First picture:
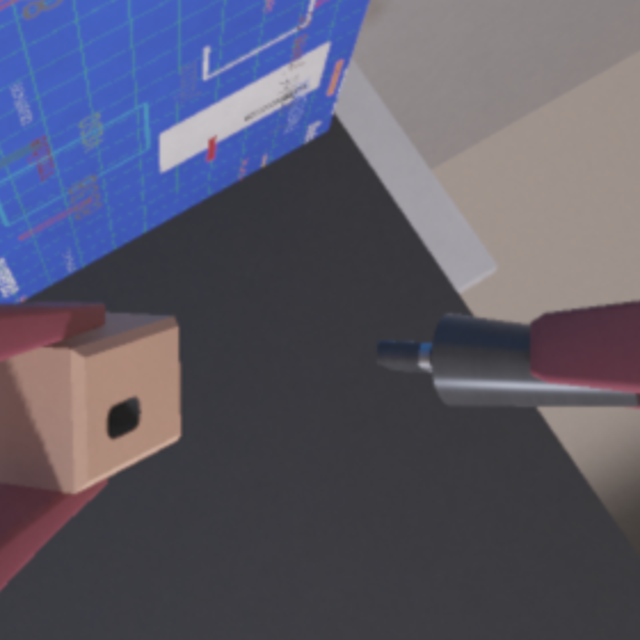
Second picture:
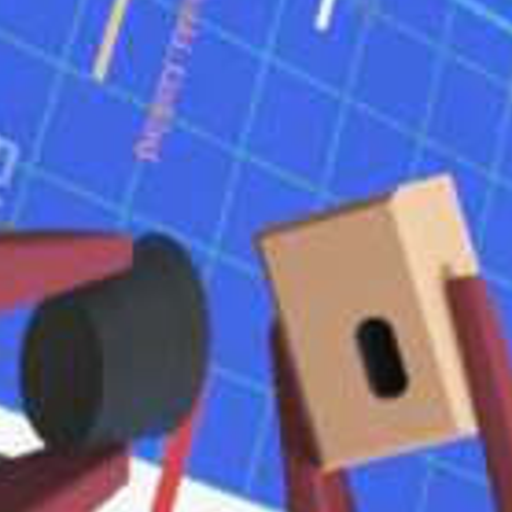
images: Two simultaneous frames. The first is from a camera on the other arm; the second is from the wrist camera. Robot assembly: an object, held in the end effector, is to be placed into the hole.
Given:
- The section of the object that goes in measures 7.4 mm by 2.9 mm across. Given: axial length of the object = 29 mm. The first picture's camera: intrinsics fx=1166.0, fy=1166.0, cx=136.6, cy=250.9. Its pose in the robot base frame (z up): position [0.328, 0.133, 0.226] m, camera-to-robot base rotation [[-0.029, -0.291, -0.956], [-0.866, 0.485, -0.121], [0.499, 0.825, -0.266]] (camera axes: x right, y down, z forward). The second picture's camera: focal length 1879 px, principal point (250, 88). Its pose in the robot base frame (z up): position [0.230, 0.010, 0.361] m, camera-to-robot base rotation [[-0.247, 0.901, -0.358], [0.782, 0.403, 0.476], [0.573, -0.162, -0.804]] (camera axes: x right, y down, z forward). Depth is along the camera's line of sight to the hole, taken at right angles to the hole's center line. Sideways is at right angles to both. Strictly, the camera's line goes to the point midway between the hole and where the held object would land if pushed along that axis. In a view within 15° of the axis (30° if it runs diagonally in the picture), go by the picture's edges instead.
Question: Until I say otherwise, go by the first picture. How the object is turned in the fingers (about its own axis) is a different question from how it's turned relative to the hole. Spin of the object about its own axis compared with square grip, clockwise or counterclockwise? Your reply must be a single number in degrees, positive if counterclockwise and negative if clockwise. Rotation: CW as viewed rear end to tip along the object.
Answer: 0
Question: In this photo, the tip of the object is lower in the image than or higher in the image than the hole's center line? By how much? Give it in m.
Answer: Higher, 0.0104 m
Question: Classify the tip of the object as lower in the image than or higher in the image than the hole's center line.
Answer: Higher
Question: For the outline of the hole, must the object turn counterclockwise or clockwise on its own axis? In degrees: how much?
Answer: Counterclockwise, 18°
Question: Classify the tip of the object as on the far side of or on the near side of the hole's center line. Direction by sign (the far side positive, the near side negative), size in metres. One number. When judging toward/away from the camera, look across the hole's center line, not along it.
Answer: 0.0080
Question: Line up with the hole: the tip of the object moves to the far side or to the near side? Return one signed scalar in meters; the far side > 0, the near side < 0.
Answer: -0.0080
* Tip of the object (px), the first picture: (385, 355)
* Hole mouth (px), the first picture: (124, 417)
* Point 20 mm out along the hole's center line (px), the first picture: (271, 433)
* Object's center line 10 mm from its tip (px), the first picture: (469, 361)
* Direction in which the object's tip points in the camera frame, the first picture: [-0.87, -0.03, 0.48]
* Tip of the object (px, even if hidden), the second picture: (185, 323)
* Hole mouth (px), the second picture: (381, 358)
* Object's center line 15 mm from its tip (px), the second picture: (124, 346)
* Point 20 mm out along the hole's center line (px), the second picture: (330, 388)
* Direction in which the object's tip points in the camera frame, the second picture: [0.31, -0.02, 0.95]
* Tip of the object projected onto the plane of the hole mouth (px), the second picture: (282, 286)
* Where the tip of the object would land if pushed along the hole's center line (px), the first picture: (159, 339)
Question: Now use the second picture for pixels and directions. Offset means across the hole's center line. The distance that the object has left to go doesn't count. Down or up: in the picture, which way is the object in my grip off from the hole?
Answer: up
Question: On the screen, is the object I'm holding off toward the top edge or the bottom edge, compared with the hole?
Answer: top
